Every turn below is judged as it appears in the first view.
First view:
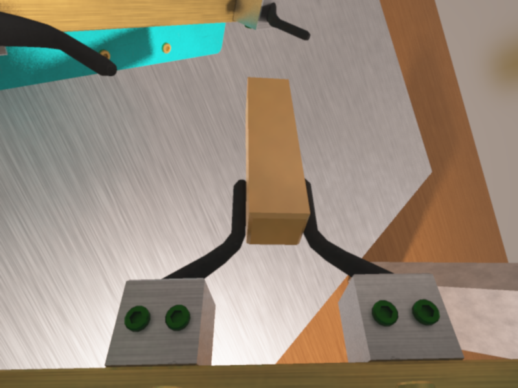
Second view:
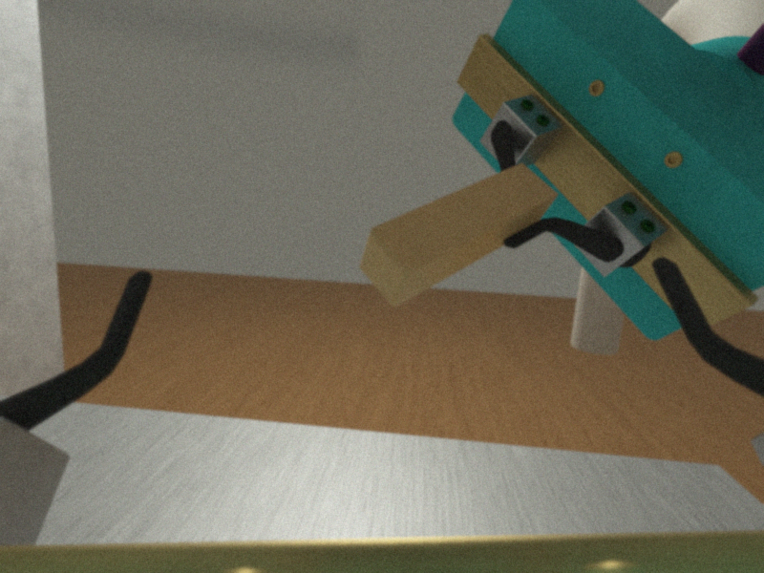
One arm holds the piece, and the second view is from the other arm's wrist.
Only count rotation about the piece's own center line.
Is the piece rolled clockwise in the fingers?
Yes
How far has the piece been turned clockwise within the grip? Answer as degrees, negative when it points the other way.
6
